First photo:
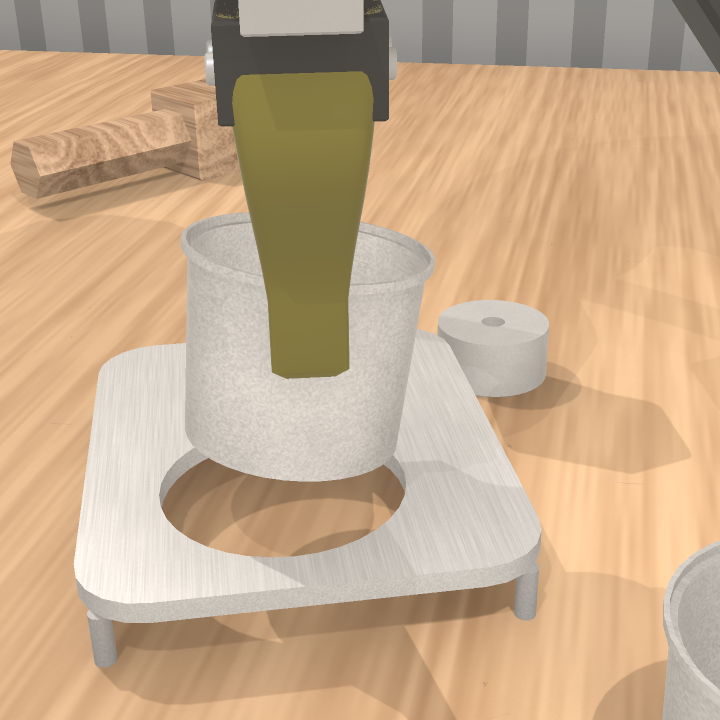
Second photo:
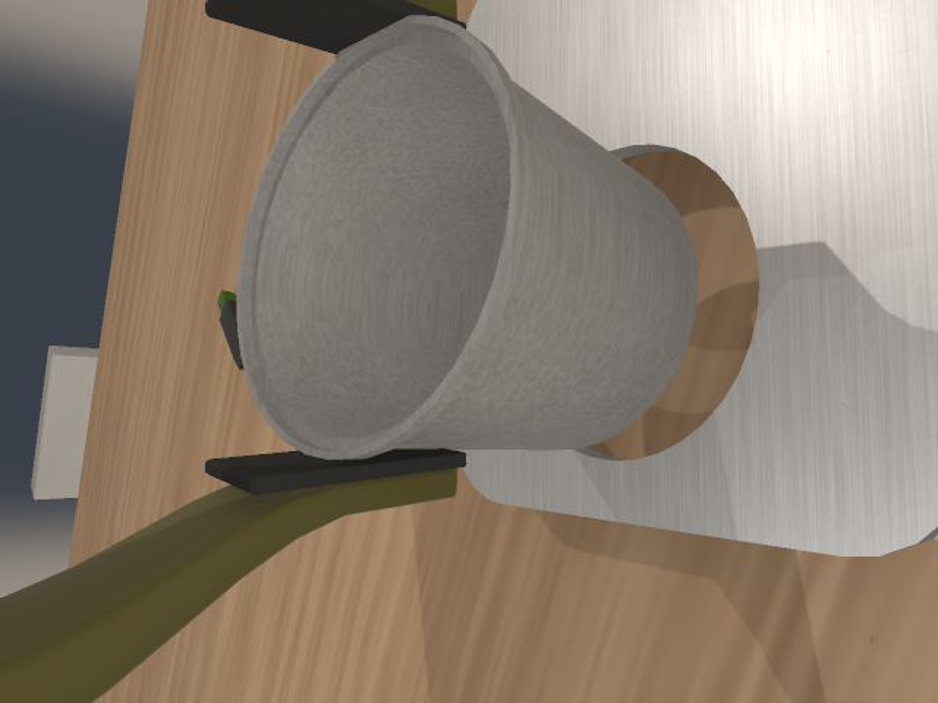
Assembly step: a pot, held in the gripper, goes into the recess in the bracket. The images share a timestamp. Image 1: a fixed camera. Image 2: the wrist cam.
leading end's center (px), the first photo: x=291, y=431
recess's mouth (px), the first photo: x=283, y=483
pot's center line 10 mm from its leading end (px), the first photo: x=295, y=393
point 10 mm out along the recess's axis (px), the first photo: x=281, y=448
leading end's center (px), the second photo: x=561, y=305
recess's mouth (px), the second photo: x=610, y=302
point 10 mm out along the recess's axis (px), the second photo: x=575, y=296
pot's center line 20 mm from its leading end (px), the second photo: x=485, y=280
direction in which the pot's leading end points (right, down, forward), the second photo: [0.69, 0.15, 0.71]
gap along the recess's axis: 16 mm
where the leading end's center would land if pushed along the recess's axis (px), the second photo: x=621, y=314
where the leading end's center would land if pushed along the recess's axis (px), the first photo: x=294, y=488
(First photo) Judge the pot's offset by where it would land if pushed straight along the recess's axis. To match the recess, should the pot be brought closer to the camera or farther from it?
Farther
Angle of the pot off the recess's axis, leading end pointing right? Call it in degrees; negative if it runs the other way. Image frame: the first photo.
-7
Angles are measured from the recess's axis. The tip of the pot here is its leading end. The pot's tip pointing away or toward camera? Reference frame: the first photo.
toward
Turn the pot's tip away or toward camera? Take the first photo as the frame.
away
